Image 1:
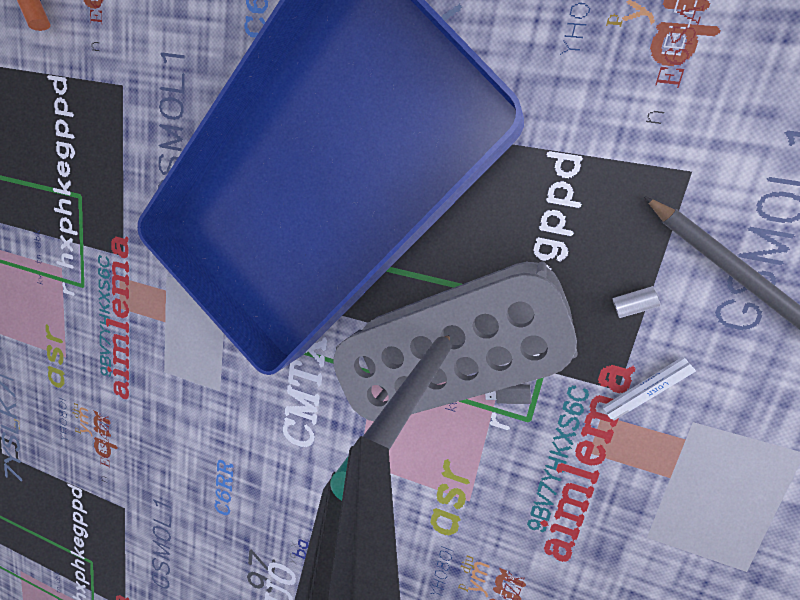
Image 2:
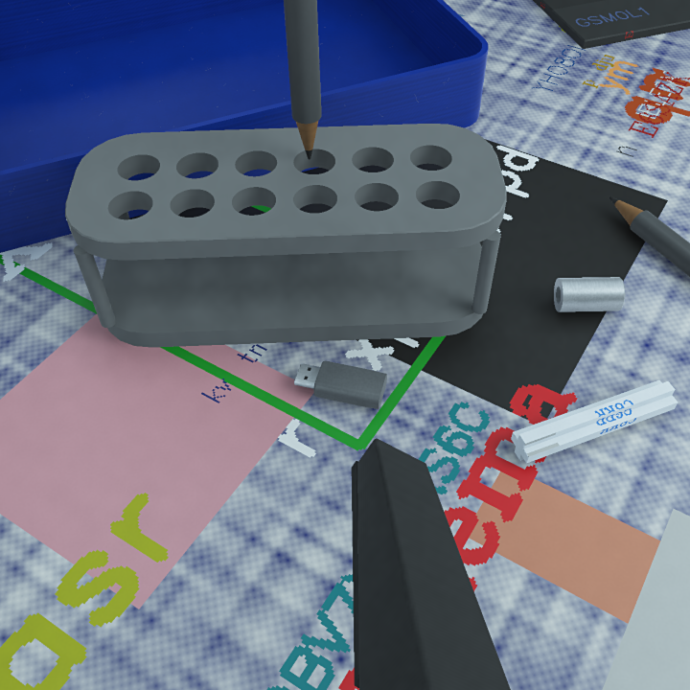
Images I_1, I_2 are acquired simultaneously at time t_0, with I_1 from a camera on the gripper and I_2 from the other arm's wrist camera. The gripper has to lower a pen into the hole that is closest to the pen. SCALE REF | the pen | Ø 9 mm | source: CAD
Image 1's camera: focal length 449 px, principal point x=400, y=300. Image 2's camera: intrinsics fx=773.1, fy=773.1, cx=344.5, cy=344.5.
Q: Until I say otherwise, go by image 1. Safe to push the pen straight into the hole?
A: No. Shift the pen 2 mm right. Then guide it straight in.
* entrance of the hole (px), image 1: x=452, y=337
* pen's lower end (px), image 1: x=448, y=335
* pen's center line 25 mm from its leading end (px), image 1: x=438, y=351
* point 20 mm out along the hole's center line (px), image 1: x=445, y=349
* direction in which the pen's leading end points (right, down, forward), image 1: [0.30, -0.22, 0.93]
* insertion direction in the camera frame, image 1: [0.30, -0.22, 0.93]
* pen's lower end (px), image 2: x=309, y=158
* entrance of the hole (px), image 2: x=314, y=161
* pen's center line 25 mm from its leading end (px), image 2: x=305, y=88
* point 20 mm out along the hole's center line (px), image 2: x=311, y=106
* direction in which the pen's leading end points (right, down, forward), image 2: [0.01, 0.65, 0.76]
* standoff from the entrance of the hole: 0 mm
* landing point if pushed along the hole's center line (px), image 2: x=309, y=158
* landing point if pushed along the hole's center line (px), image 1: x=449, y=335
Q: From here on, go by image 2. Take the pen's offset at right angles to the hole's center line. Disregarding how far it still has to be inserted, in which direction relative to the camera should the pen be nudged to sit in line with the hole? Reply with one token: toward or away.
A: toward
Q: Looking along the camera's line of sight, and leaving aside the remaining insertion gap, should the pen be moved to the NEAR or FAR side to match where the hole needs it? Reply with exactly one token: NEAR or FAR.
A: NEAR
